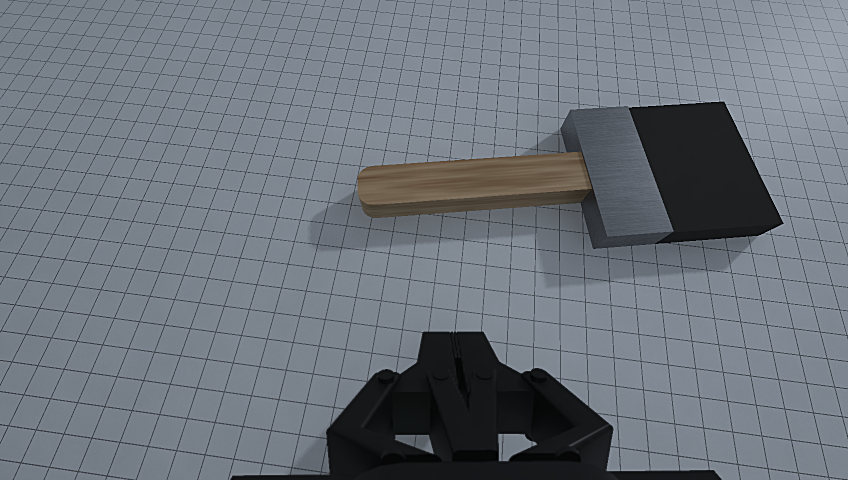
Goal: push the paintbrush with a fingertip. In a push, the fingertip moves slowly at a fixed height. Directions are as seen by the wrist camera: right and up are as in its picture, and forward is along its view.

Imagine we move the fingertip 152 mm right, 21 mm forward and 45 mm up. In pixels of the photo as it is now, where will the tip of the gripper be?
(823, 223)

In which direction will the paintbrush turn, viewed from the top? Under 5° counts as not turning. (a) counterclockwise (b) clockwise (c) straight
c

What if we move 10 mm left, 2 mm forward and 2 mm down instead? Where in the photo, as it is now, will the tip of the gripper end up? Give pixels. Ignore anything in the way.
(425, 354)

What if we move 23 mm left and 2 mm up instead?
(388, 343)

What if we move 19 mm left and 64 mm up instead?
(398, 169)
